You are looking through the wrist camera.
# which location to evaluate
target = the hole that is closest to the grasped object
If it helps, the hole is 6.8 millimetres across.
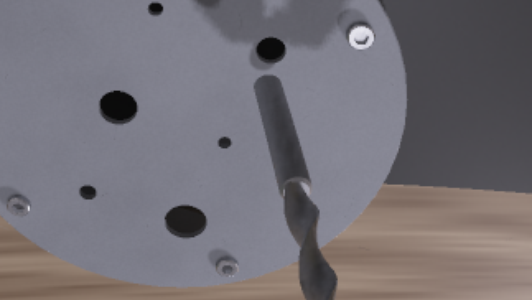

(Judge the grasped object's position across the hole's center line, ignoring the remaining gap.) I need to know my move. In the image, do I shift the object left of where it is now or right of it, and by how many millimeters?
Right of it, 2 mm

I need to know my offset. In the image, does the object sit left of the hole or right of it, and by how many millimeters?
Left of it, 2 mm

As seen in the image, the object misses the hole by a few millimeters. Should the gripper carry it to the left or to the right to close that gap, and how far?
To the right, 2 mm

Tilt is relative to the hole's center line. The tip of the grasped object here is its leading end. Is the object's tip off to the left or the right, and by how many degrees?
The left, 4.9°

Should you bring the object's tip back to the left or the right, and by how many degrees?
The right, 4.9°

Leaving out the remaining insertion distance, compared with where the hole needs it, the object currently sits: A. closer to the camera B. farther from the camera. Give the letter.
B

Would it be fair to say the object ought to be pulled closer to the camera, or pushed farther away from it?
pulled

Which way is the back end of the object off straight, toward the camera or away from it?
Away from the camera, by 6.1°.

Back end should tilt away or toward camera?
toward

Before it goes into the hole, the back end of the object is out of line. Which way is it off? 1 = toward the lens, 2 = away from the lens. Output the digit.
2
